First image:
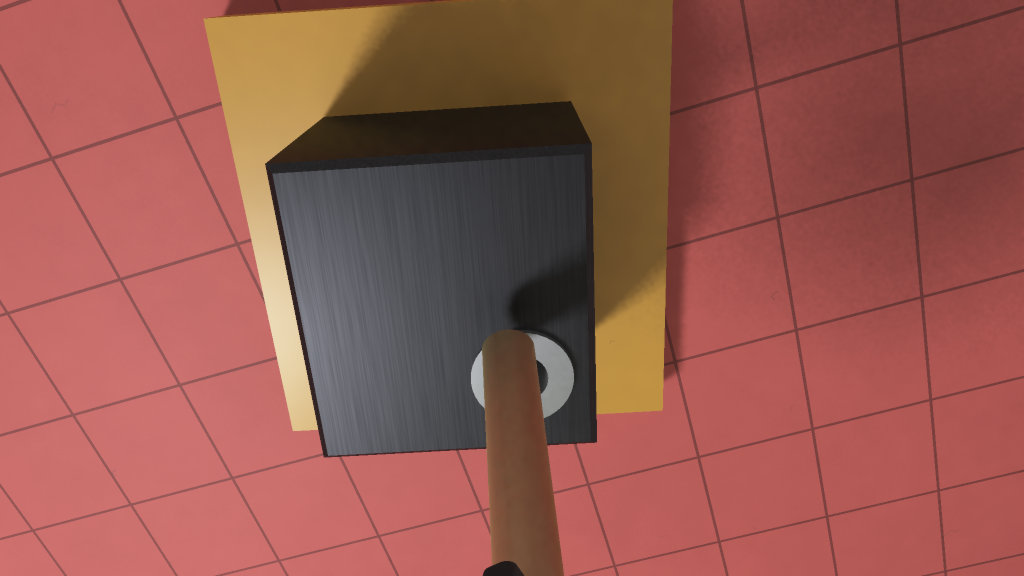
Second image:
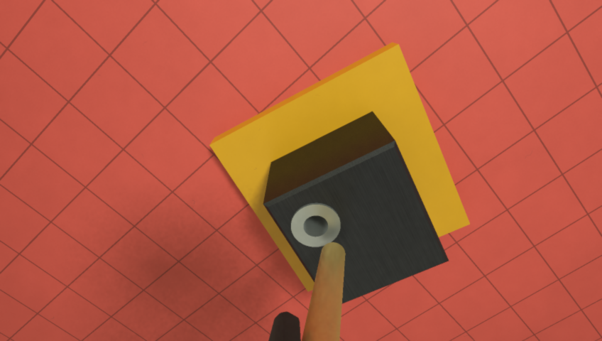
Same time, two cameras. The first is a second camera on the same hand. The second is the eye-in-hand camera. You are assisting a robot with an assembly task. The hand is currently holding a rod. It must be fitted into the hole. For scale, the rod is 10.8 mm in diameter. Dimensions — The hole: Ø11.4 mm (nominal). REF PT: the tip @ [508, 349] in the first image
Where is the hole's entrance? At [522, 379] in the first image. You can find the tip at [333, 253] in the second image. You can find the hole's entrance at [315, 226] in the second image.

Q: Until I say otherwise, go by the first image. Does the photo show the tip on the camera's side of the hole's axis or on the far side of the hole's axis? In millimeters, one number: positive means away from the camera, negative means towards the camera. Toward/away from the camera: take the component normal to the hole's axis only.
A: -11.7

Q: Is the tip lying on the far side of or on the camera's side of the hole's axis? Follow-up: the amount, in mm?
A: 11.7 mm to the camera's side

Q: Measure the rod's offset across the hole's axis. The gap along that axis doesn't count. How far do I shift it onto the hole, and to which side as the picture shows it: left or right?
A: 2.9 mm to the right

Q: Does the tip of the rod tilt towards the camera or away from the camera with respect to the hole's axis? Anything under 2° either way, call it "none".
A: Towards

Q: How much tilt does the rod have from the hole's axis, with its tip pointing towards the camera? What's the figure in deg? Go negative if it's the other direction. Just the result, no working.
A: 15

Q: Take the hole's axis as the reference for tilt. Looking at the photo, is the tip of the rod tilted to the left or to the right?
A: To the left.

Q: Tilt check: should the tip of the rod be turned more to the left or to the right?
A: right
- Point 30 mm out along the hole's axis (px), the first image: [525, 463]
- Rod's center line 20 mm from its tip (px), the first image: [514, 423]
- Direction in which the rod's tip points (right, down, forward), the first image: [-0.06, -0.61, 0.79]
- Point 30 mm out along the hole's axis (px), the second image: [319, 269]
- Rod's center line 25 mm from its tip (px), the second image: [329, 281]
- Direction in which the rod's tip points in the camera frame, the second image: [0.15, -0.20, 0.97]
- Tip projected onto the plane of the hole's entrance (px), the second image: [331, 243]
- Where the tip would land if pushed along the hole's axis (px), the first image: [508, 331]

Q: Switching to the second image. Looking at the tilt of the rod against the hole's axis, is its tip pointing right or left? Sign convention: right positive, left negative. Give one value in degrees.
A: 7

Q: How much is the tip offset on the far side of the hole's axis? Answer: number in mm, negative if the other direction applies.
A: 10.2

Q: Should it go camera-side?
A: Yes.

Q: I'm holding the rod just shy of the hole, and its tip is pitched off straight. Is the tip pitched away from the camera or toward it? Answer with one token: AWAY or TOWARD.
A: AWAY

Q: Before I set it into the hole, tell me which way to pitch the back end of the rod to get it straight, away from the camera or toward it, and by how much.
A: Away from the camera by 13°
